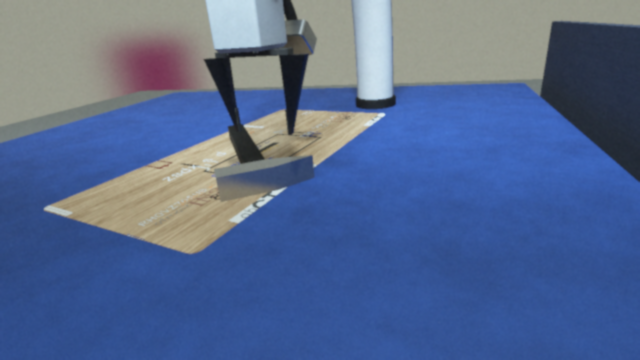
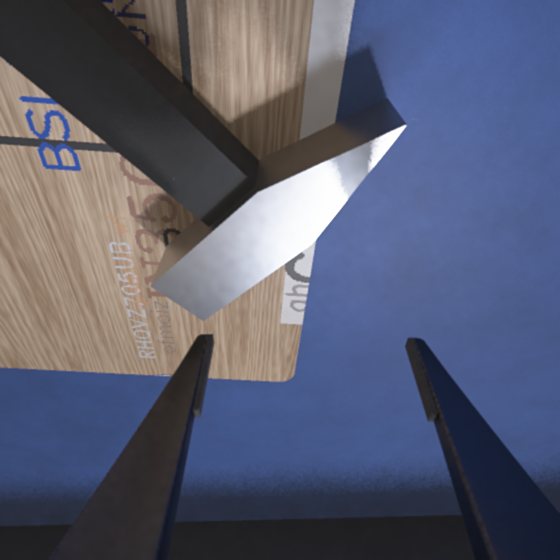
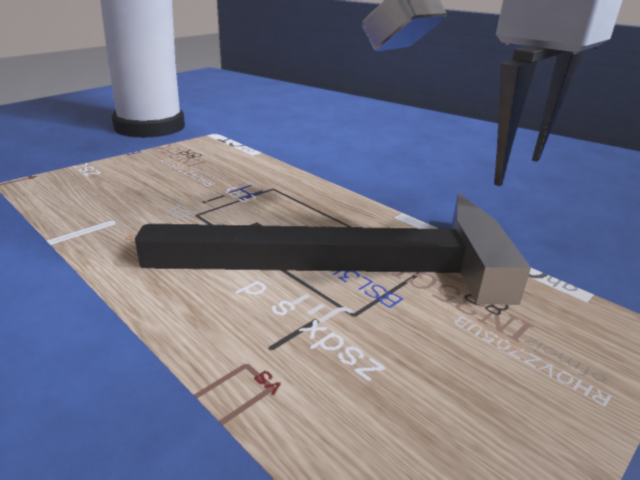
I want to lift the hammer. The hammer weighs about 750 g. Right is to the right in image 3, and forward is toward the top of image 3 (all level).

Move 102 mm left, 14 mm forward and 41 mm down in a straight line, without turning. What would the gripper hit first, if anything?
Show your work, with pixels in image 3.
Path of the gripper's tip: [517, 172] to [368, 209]
Height above the table: 73 mm to 32 mm
Nothing is in the way.
Answer: Nothing
